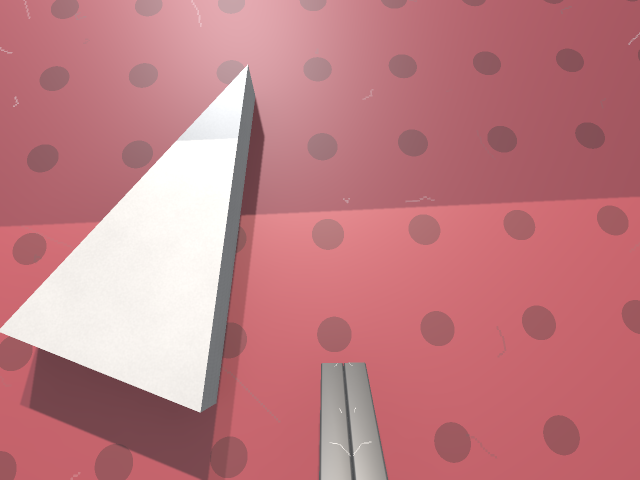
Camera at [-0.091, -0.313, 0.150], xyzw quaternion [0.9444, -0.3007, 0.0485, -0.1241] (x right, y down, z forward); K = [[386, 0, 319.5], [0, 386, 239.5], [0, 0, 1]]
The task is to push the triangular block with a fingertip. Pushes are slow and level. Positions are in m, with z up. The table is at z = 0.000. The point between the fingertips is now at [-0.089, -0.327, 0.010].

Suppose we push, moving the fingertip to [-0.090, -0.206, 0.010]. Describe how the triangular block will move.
It slides, and turns counterclockwise by about 25° (seen from above).

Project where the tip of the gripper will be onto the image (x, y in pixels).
[165, 122]

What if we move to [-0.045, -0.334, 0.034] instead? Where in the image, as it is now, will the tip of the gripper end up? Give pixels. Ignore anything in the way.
[480, 313]
